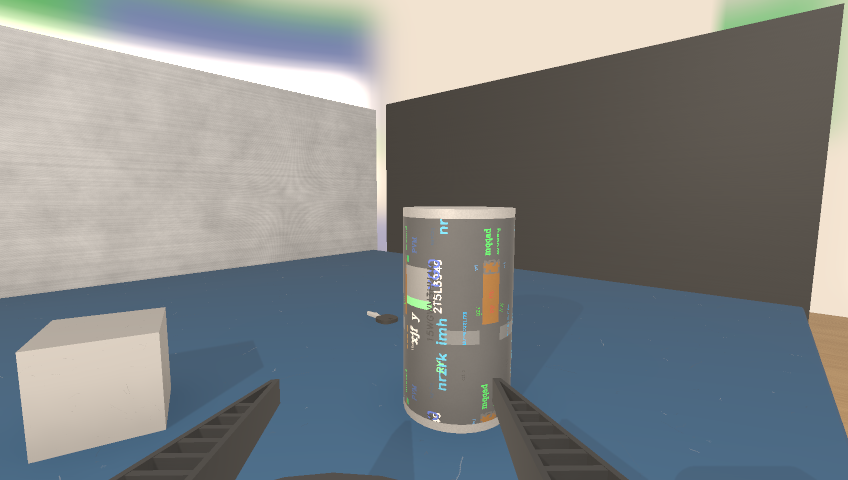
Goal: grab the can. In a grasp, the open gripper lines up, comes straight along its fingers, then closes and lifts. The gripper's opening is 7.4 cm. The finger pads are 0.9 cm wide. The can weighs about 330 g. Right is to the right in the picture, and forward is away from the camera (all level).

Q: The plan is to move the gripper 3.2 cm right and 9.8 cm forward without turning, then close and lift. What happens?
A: It's held firmly, and lifts cleanly.
